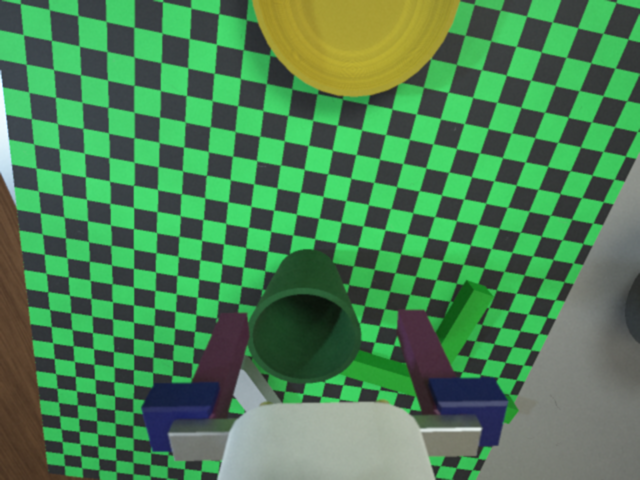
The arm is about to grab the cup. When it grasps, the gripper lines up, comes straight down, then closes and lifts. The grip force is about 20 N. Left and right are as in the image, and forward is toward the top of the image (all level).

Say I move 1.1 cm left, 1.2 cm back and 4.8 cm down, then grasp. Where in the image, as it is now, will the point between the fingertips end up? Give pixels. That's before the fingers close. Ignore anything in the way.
(303, 293)

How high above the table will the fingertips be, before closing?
4.5 cm

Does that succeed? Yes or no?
Yes

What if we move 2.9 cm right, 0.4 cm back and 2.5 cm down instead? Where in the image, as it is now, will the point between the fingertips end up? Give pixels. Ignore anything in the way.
(376, 301)

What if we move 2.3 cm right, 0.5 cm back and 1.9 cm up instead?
(376, 357)
